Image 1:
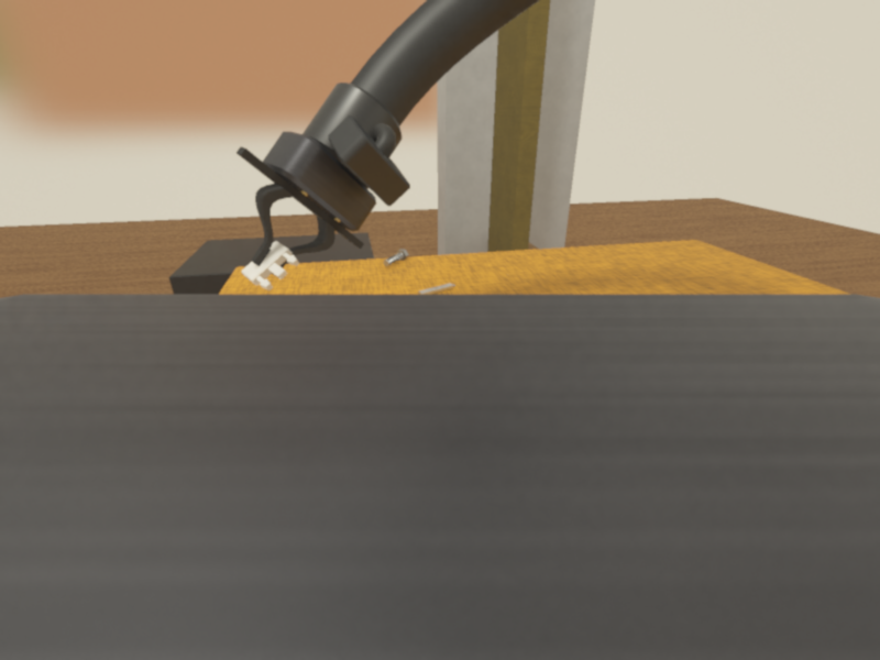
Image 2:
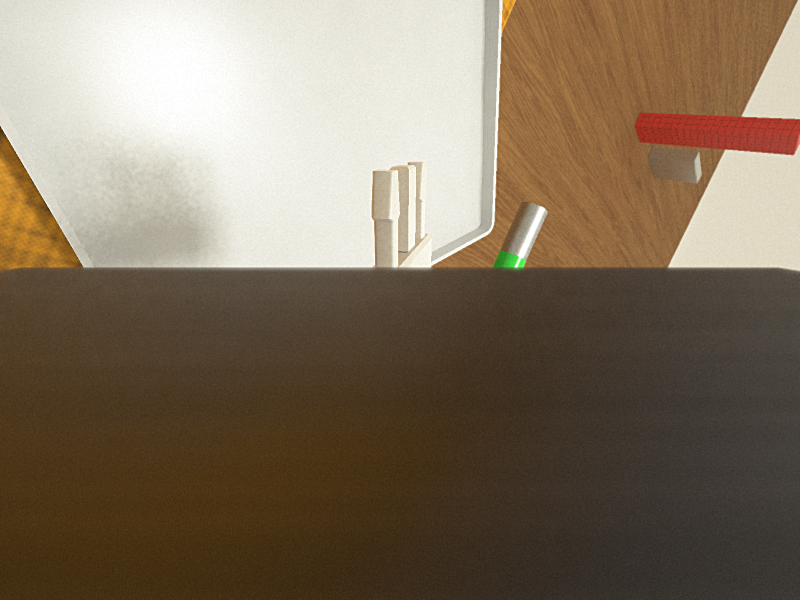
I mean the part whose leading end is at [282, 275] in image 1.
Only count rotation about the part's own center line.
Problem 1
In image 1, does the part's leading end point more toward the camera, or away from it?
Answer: Toward
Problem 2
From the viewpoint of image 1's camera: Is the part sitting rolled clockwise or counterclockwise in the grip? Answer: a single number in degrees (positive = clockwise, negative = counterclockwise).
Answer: 15
